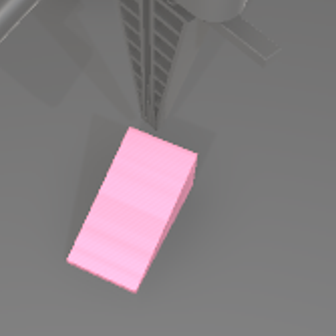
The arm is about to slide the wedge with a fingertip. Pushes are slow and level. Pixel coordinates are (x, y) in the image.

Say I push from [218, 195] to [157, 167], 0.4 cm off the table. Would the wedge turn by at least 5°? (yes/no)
yes
